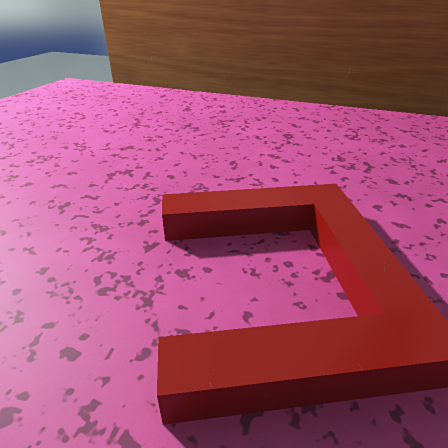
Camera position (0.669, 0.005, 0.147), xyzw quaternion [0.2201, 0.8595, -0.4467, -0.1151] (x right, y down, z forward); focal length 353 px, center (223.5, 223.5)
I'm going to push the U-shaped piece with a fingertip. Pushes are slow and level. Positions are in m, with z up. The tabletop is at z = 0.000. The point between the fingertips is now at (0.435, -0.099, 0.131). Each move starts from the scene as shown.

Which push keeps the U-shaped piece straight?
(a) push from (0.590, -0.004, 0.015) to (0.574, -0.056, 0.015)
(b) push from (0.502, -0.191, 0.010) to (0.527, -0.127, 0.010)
(a)

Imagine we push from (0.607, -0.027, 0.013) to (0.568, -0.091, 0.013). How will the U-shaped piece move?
It slides along with almost no turn.

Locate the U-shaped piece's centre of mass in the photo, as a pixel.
(298, 266)

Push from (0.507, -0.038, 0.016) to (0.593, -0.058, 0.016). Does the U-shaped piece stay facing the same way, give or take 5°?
No

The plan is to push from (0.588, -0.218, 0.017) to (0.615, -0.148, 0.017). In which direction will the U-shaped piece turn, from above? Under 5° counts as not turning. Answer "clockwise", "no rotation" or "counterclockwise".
counterclockwise

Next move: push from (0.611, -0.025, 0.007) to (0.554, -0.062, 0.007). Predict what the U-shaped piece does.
It slides, and turns counterclockwise by about 15° (seen from above).
